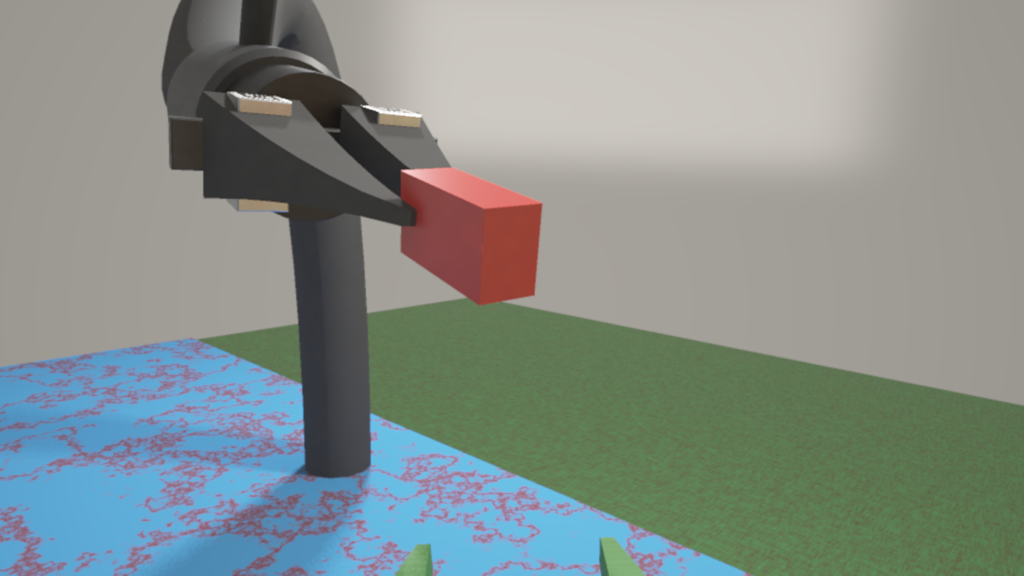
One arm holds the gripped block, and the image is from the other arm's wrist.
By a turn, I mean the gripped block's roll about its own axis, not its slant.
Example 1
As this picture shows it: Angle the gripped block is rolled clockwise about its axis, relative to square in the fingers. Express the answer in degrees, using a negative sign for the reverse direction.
-5
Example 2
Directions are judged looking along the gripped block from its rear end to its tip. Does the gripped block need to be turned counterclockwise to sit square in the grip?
yes
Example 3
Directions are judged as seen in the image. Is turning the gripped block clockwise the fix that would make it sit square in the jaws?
yes
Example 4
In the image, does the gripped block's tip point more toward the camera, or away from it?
toward
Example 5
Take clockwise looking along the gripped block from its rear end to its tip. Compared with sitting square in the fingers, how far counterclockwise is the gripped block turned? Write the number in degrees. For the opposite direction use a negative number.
-5
